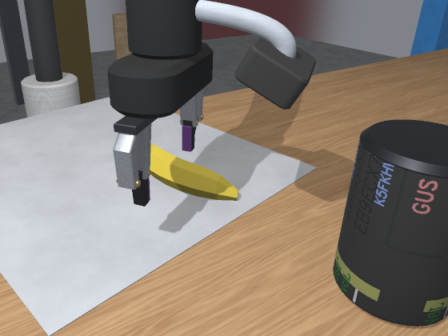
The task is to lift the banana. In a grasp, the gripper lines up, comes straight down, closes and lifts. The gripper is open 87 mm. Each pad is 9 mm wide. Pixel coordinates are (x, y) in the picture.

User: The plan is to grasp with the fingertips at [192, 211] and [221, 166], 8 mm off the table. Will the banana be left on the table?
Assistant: No.
